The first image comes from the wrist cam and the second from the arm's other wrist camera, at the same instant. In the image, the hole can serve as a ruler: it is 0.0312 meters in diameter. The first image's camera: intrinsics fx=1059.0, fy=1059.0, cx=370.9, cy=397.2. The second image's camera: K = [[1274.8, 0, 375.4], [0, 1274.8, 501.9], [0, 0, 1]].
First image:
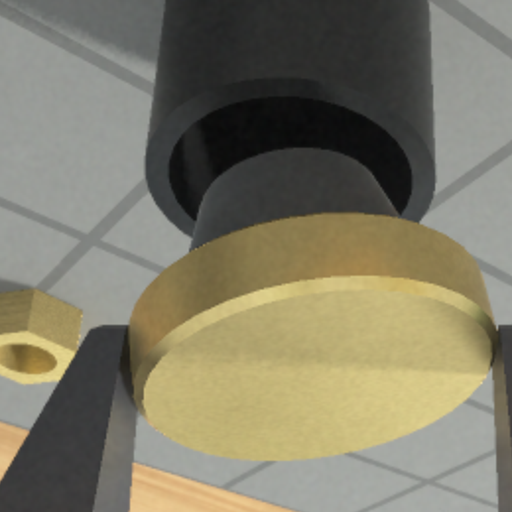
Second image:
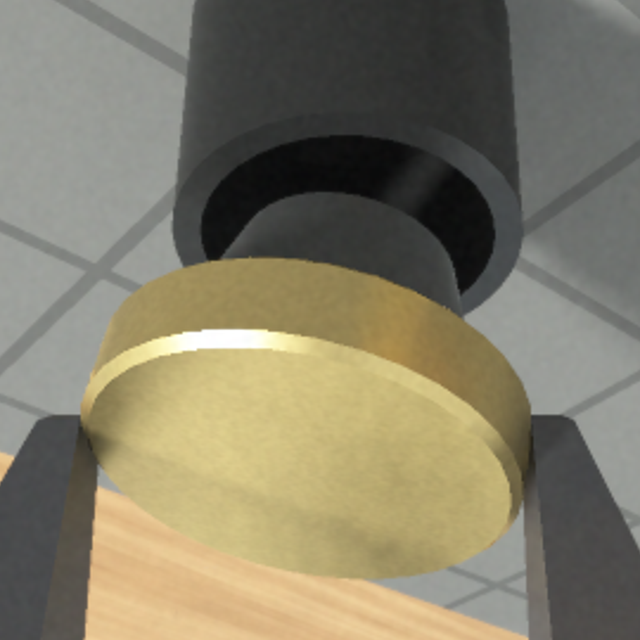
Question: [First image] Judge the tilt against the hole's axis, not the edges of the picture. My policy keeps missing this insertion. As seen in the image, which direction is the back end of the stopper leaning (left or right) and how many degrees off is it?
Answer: Right, 9.8 degrees
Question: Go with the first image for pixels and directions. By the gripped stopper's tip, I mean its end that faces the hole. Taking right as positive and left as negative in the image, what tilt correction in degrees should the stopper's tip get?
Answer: 9.8°
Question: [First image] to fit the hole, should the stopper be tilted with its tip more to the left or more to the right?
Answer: right
